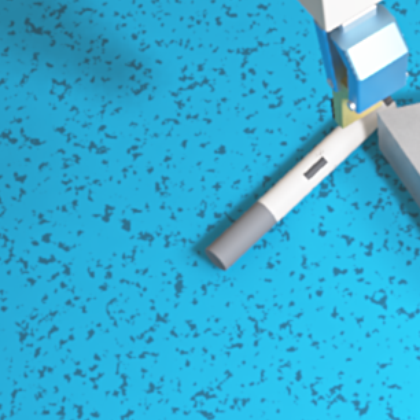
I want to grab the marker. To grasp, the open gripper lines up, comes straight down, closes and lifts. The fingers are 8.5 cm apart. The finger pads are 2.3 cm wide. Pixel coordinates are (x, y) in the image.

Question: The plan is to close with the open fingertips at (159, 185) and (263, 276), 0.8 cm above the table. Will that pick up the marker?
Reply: Yes
